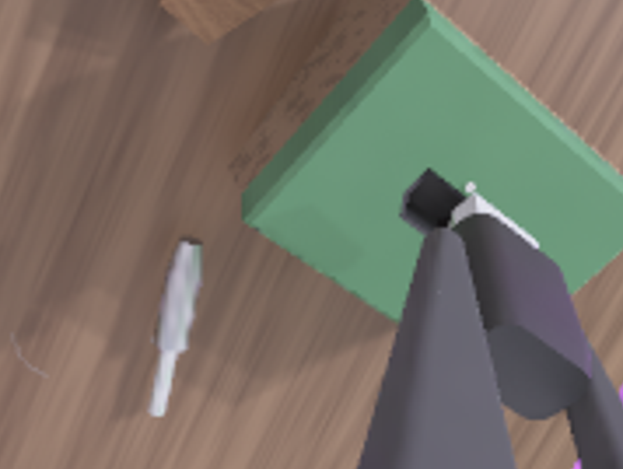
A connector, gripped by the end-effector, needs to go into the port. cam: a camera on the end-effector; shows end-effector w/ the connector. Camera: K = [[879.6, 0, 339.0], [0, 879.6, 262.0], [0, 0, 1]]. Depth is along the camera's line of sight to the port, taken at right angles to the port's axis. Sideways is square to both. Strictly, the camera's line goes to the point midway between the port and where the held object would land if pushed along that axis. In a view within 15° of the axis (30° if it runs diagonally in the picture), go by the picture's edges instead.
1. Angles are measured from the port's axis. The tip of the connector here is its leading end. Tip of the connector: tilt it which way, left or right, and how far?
6.5° to the left
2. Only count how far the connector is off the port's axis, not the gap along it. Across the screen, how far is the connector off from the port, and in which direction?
6.2 mm to the right
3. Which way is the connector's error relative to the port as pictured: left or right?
Right
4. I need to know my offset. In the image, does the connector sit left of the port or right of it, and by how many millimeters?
Right of it, 6.2 mm
